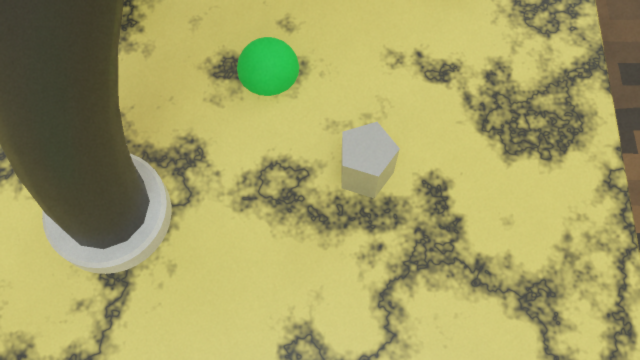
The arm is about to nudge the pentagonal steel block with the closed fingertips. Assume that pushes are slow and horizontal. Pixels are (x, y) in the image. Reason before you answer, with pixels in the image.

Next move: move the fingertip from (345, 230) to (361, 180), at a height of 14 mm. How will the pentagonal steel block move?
Center of mass: (366, 161)
Looking along the push, its line passes 1 mm right of the center of mass.
That leaves almost no lever to turn it.
Answer: It slides along with almost no turn.
